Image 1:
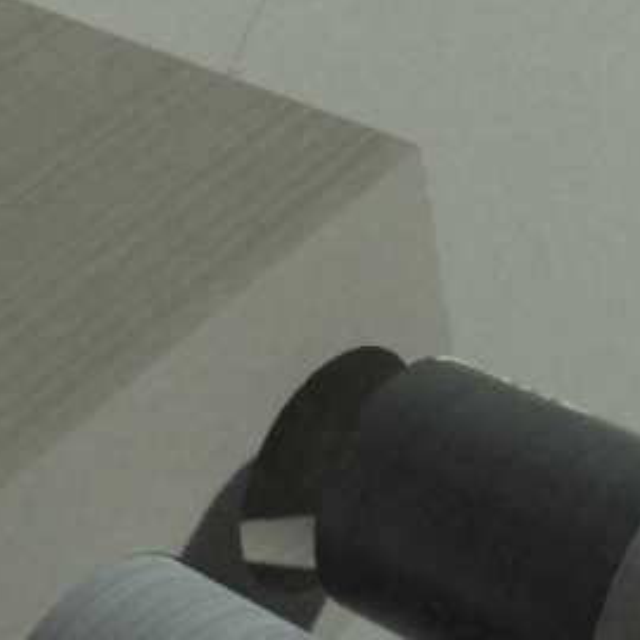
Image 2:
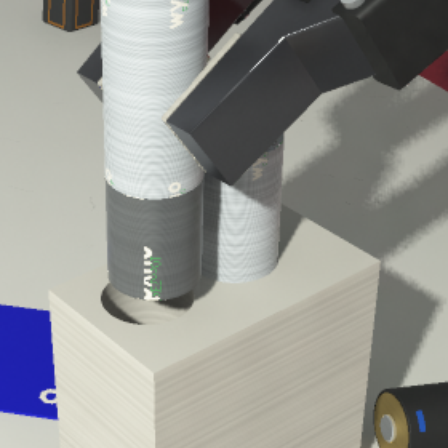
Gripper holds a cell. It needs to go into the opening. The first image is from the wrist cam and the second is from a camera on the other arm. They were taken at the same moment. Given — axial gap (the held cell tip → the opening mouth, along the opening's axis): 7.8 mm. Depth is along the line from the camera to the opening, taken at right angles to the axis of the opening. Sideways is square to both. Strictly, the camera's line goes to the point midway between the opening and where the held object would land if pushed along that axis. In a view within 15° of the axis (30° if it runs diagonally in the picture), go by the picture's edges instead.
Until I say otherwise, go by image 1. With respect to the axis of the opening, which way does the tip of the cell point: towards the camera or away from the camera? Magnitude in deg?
1° away
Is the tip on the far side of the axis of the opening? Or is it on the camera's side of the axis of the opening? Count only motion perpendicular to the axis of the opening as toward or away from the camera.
camera's side
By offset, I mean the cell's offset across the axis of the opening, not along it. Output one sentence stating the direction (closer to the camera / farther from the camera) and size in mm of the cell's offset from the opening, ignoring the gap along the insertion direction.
The cell is 2 mm closer to the camera.
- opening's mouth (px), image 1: (333, 469)
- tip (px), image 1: (400, 480)
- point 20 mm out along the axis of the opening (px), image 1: (524, 562)
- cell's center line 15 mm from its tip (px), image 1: (549, 549)
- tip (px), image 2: (154, 273)
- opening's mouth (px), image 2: (147, 296)
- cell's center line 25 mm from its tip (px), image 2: (154, 178)
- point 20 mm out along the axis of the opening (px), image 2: (145, 223)
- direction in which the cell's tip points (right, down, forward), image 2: [0.05, 0.80, 0.59]
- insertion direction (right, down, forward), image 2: [0.06, 0.82, 0.58]
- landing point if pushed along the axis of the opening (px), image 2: (154, 302)
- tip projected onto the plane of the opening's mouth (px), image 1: (328, 445)
